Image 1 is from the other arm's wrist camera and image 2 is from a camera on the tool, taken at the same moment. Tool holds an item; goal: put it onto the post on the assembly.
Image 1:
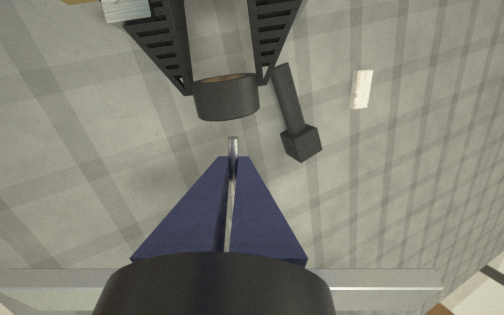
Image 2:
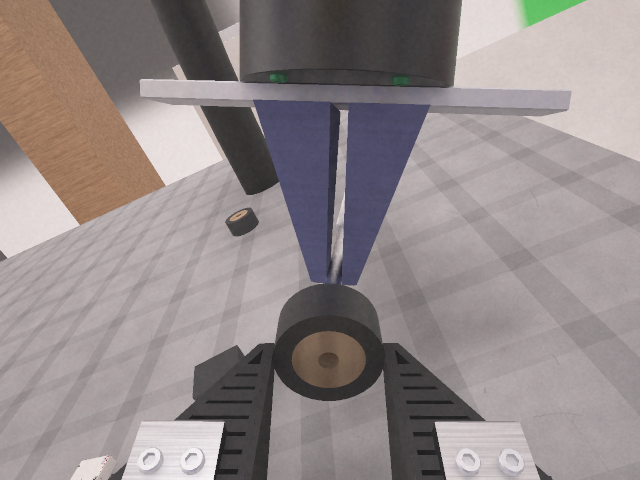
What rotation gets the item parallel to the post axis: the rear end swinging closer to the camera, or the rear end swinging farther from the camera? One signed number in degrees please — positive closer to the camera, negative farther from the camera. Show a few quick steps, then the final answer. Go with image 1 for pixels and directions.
If it were straight, the item would be seen about 75° from end-on
It's seen about 76° from end-on
Its rear end leans 76 - 75 = 1° farther from the camera, so its leading end points closer to the camera
So: 1
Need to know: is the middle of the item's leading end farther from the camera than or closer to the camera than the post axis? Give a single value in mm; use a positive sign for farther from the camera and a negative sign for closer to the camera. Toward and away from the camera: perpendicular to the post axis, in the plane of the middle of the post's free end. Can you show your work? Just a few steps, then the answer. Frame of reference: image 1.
Image 1: leading end at [229, 112], post at [232, 137]
Image 2: leading end at [328, 324], post at [329, 297]
Let g be the gap along the axis, d the offset away from image 1's camera, and s the offset to the right in image 1
s ≈ -1.0 mm
In image 1 it looks 12.1 mm out along the axis: 0.93 g + 0.36 d = 12.1
In image 2 it looks 7.9 mm out along the axis: 0.57 g + 0.8 d + 0.21 s = 7.9
Solving: g = 12.5 mm, d = 1.2 mm
So: 1.2
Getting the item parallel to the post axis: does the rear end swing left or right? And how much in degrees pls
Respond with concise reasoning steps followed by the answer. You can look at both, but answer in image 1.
Leading end at [229, 112]
10 mm back along its center line: [225, 90]
If it were straight, that would be at [228, 90]
The difference has a component of 2.8 px left
At about 2.21 px/mm, that's 2.8 / 2.21 = 1.3 mm
Its rear end leans asin(1.3 / 10) = 7° that way, so its leading end points right
So: right, 7 degrees
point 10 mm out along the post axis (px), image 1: [231, 118]
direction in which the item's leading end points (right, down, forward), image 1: [0.13, 0.89, 0.44]
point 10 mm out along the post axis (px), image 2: [325, 315]
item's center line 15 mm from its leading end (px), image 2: [328, 359]
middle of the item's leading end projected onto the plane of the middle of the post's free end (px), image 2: [333, 300]
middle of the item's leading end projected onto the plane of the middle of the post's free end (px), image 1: [230, 137]
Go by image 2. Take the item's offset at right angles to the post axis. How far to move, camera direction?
0.9 mm toward the camera.
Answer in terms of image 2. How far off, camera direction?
0.9 mm too far from the camera.
